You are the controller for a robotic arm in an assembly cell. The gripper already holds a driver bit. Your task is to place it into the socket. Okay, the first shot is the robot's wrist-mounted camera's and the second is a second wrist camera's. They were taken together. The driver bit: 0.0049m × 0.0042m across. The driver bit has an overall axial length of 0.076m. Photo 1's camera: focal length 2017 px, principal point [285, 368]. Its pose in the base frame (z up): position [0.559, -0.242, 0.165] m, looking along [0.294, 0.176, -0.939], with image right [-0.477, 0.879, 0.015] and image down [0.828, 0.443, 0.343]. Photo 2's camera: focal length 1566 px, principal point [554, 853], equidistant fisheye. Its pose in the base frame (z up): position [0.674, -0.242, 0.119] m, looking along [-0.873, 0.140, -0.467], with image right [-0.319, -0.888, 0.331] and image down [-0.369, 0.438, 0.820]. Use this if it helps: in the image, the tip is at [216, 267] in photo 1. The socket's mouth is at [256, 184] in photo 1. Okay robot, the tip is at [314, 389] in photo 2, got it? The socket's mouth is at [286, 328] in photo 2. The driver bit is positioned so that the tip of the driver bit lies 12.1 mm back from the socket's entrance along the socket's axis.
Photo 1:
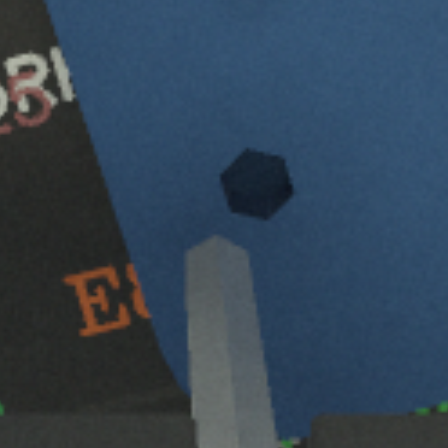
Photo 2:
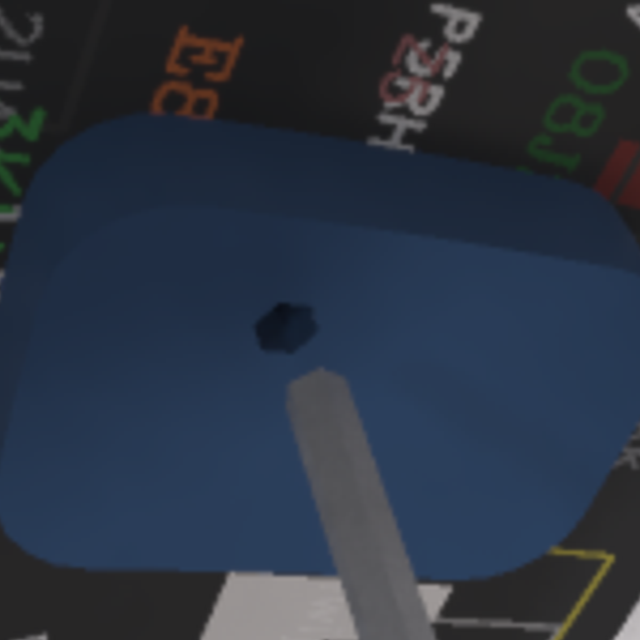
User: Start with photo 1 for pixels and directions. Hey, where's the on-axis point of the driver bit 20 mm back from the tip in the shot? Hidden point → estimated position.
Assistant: [226, 364]

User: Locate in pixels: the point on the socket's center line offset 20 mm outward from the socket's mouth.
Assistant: [257, 265]

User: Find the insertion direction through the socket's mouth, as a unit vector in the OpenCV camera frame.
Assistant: [-0.02, -0.34, 0.94]

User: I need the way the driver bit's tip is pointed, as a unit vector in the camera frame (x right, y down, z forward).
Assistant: [-0.06, -0.33, 0.94]

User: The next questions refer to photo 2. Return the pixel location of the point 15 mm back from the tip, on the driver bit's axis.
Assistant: [363, 538]

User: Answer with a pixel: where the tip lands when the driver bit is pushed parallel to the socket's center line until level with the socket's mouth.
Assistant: [279, 293]

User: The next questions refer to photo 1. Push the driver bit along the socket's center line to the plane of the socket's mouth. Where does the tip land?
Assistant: [219, 219]

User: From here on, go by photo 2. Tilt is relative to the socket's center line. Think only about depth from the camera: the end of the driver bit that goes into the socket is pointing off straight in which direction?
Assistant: Toward the camera

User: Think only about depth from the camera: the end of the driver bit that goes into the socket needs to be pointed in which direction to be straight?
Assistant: Away from the camera

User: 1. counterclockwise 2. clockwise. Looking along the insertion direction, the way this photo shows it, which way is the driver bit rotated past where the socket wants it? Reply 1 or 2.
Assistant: 2

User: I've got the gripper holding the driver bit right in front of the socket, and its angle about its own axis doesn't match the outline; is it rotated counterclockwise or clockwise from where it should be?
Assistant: It's rotated 16° clockwise from where it should be.

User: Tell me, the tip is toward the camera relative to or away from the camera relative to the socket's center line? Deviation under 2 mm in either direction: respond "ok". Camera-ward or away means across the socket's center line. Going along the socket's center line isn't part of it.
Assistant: Toward

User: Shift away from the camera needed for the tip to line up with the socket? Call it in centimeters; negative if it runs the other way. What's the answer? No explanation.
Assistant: +0.38

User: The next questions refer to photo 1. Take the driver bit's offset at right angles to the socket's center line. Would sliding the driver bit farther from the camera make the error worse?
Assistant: Yes

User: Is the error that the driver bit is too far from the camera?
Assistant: Yes
